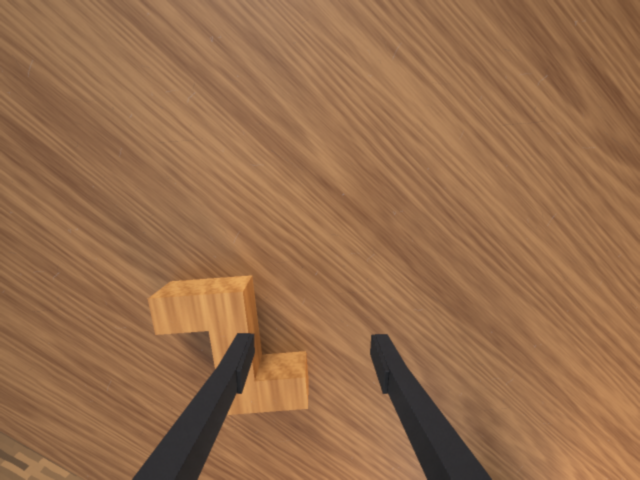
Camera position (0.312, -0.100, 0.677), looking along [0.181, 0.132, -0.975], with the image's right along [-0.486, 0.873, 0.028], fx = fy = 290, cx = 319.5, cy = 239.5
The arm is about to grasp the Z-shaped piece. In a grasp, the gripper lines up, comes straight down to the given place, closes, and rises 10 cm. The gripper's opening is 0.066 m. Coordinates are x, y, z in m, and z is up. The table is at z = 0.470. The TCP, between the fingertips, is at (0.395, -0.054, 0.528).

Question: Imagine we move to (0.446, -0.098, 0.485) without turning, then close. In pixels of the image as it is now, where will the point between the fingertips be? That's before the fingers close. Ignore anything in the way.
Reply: (225, 340)

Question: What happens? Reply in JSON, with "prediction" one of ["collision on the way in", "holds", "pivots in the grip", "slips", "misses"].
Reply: {"prediction": "holds"}
